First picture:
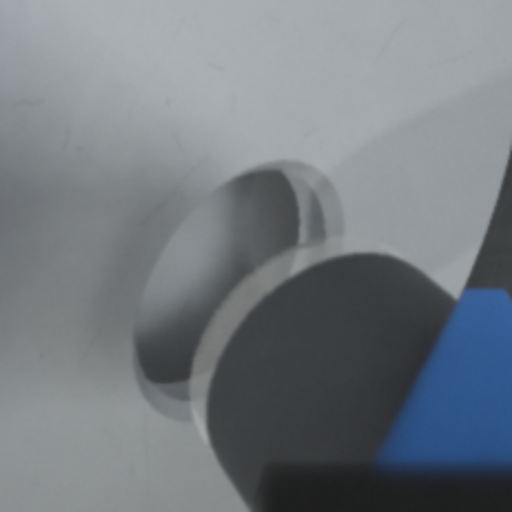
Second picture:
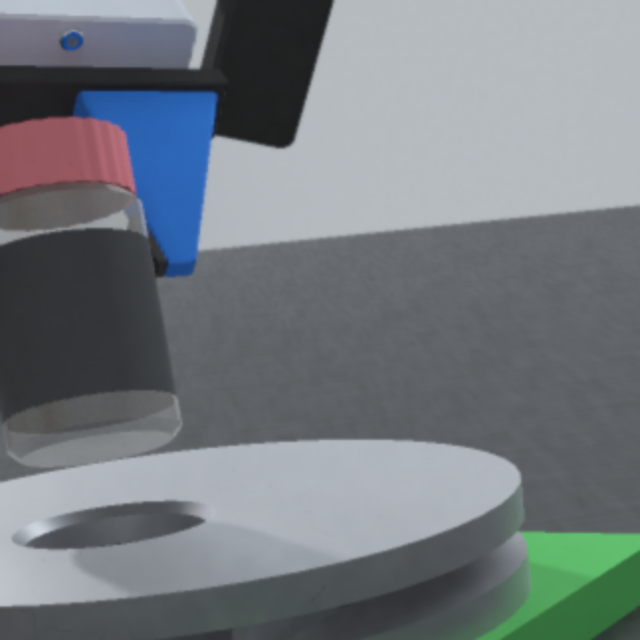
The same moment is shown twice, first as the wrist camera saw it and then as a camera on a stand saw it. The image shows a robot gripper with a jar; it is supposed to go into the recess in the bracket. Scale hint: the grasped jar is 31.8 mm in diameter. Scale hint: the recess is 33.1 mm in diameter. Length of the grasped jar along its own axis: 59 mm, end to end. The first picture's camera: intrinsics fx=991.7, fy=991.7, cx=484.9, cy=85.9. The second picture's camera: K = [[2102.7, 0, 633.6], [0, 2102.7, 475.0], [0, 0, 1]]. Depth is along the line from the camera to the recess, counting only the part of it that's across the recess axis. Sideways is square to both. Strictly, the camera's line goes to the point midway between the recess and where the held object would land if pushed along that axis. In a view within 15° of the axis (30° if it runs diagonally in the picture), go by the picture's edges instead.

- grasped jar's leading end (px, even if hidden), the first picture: (308, 346)
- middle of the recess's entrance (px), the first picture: (249, 291)
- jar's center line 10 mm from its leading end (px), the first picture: (346, 388)
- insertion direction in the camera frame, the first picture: [-0.81, -0.29, 0.50]
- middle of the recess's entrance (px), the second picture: (114, 524)
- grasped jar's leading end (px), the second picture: (97, 449)
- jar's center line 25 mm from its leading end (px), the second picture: (74, 319)
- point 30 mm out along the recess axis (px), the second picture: (92, 364)
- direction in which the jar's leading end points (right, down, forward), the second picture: [0.20, 0.97, -0.12]
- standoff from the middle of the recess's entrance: 13.8 mm
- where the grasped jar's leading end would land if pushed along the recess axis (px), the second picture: (107, 522)
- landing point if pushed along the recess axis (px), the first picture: (232, 302)
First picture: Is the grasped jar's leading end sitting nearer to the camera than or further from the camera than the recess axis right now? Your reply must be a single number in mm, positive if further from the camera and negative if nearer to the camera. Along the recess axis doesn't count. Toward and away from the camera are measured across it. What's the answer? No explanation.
-1.9
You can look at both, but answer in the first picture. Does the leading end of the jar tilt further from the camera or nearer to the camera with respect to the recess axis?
further
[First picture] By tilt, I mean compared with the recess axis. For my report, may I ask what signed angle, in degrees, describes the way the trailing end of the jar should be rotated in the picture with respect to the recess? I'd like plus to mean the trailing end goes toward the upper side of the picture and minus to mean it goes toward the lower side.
+11°
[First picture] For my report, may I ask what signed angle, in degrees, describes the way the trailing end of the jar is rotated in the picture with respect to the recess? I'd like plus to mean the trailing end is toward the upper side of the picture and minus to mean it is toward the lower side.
-11°
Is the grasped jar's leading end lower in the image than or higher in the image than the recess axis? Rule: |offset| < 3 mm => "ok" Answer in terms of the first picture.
ok
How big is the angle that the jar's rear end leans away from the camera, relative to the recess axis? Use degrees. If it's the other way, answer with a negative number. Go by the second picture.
20
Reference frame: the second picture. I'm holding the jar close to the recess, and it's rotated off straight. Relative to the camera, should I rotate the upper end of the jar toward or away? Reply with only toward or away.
toward
